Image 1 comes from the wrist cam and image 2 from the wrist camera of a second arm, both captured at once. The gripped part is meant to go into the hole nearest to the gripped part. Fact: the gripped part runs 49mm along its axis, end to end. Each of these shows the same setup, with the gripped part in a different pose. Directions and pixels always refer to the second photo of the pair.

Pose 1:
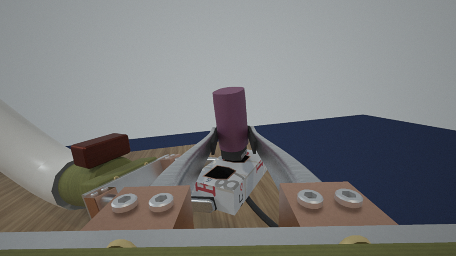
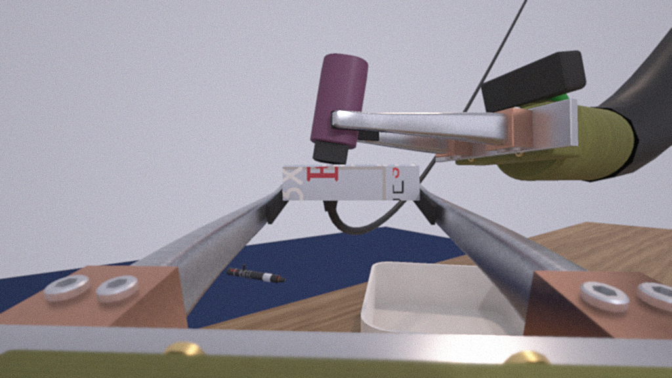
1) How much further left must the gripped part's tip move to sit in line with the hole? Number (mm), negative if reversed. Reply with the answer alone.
-0.2
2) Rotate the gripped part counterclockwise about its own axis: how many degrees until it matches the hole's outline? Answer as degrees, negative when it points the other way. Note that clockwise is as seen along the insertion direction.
-1
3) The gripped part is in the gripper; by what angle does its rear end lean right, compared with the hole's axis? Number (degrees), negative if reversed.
9
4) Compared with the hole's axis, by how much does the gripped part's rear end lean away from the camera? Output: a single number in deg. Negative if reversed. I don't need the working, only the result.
0
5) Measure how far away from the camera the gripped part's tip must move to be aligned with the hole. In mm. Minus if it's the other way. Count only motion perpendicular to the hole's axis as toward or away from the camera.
2.0
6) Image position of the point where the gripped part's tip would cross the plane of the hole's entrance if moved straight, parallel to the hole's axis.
(329, 166)

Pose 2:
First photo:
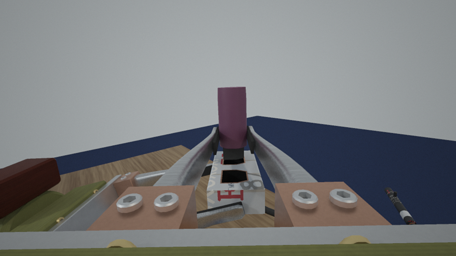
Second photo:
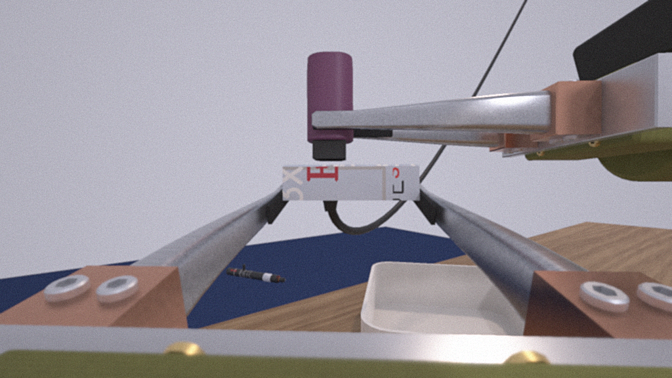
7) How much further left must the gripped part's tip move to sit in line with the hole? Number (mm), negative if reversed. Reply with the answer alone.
0.0
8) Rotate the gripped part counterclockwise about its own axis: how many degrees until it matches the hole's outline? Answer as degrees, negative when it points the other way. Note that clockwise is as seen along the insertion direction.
0
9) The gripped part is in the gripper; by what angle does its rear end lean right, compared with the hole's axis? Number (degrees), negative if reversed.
0
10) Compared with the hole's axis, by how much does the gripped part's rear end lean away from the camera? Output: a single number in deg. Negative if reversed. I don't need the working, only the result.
0
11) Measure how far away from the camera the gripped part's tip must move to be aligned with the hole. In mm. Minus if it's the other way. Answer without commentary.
0.0
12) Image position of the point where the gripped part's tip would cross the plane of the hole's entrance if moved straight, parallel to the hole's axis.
(330, 166)

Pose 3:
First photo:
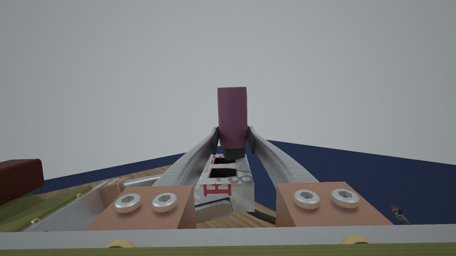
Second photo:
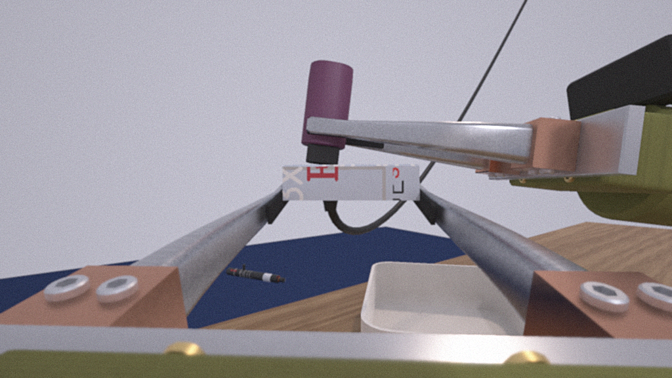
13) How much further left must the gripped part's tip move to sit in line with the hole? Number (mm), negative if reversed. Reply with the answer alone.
-4.7
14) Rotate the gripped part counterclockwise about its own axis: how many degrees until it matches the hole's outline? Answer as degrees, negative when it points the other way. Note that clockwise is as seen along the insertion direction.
-11
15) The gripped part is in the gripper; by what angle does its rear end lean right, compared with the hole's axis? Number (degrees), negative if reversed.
7
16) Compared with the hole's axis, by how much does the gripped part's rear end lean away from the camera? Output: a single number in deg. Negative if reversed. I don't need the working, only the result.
-1
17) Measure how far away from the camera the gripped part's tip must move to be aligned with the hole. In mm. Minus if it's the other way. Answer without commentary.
-6.8
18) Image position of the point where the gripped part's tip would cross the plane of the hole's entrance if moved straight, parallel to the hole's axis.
(320, 167)

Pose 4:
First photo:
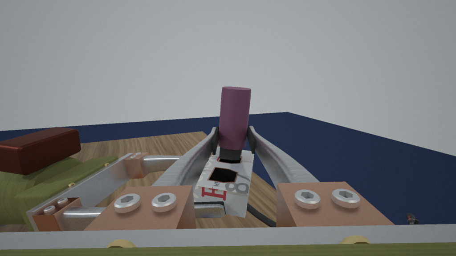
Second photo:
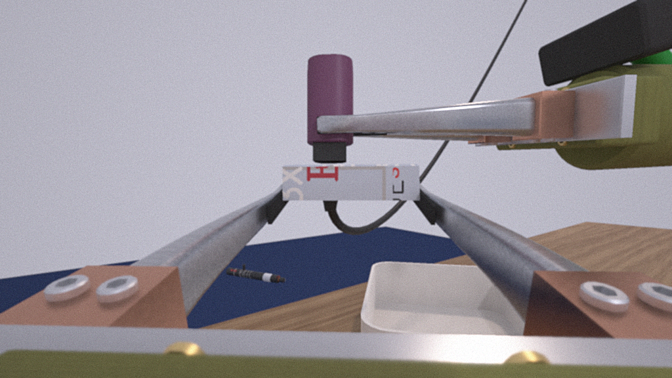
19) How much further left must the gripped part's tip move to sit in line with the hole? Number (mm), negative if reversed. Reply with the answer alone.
0.1
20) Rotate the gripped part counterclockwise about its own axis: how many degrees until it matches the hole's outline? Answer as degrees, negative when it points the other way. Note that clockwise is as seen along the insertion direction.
0
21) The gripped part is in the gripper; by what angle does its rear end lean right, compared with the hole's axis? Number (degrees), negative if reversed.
0
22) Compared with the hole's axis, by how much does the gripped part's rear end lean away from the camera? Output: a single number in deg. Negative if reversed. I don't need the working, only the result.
0
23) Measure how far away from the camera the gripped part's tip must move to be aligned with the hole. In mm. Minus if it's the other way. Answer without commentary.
0.0
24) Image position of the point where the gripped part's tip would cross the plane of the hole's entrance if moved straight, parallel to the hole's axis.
(330, 166)

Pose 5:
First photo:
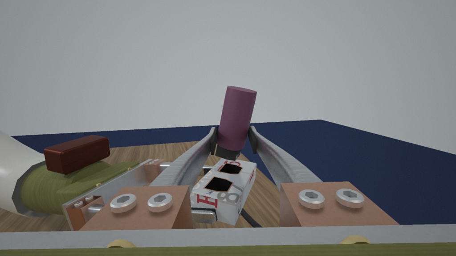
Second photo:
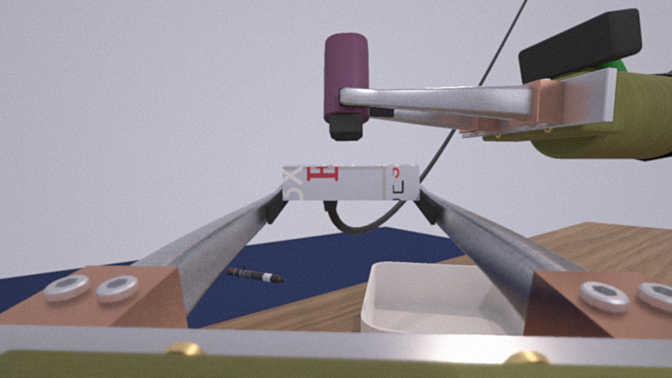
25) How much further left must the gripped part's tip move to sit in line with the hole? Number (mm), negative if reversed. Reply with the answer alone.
8.1
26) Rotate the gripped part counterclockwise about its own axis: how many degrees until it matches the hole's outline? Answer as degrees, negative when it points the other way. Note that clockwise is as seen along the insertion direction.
1
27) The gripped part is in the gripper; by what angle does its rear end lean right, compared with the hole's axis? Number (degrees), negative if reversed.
0
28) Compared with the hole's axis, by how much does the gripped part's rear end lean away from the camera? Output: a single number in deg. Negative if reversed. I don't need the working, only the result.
9
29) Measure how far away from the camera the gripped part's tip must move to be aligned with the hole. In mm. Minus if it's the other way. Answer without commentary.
0.9
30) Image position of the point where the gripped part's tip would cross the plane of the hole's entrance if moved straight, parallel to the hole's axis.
(346, 166)

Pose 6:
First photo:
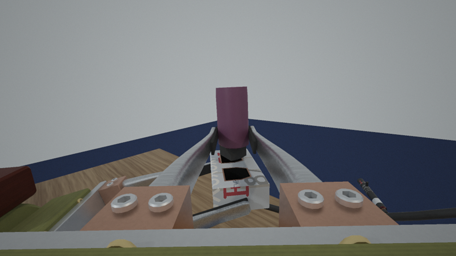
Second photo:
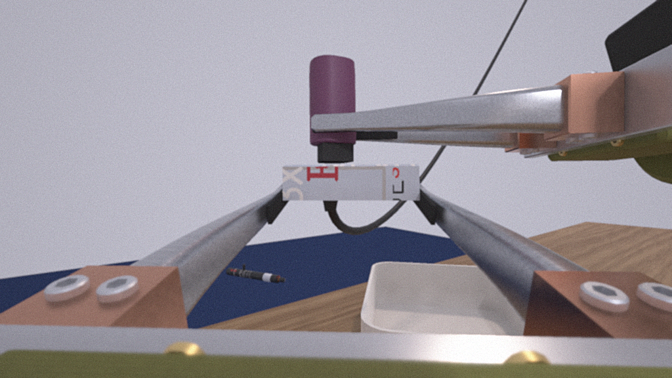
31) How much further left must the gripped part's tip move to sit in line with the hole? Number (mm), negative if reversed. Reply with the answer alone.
1.5
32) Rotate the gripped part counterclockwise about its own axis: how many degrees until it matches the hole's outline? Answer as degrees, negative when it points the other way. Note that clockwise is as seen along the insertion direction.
-24
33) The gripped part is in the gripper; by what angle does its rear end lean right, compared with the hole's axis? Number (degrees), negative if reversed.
0
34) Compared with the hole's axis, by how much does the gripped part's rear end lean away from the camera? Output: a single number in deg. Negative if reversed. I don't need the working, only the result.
-1
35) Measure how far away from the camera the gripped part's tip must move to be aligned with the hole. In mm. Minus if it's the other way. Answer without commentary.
-2.0
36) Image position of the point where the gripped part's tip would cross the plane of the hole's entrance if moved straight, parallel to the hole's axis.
(333, 167)
